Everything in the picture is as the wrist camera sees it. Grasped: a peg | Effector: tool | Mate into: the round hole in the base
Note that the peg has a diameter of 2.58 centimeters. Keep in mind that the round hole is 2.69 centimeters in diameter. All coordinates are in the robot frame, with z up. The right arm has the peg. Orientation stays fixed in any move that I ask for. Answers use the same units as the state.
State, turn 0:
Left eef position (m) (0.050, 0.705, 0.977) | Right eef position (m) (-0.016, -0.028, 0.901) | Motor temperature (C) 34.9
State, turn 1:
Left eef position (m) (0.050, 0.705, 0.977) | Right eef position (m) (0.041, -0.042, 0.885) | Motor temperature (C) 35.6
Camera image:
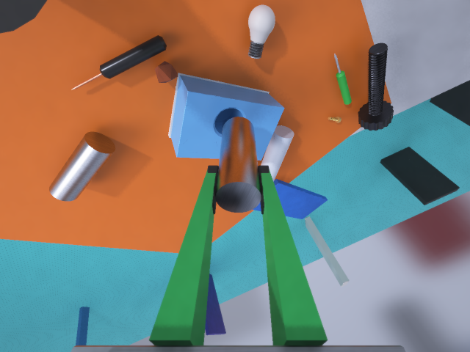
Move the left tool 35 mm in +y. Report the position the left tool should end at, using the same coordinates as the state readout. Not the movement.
(0.050, 0.740, 0.977)
